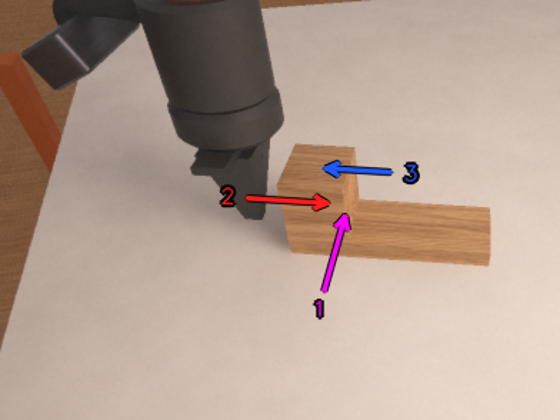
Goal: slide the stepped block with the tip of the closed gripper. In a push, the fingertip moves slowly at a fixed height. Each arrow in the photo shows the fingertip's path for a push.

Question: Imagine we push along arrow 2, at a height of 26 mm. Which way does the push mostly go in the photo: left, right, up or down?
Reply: right

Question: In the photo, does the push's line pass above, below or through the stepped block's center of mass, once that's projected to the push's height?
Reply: Through it

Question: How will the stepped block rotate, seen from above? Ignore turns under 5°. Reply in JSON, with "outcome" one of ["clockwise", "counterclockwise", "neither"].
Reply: {"outcome": "neither"}
